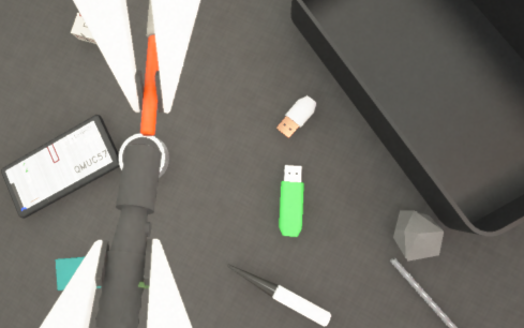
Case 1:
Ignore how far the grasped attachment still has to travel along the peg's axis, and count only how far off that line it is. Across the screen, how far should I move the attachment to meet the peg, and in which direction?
0.8 mm to the right
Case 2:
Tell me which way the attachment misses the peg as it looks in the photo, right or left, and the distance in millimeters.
Left, 0.8 millimeters
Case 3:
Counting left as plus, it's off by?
0.8 mm
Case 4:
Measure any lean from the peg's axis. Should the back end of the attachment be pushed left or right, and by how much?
Right, 4°
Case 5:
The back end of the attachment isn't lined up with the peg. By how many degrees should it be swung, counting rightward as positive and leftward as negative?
+4°
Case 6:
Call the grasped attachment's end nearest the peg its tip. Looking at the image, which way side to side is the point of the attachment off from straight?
Right
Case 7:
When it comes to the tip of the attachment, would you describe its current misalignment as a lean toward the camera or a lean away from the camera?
Away
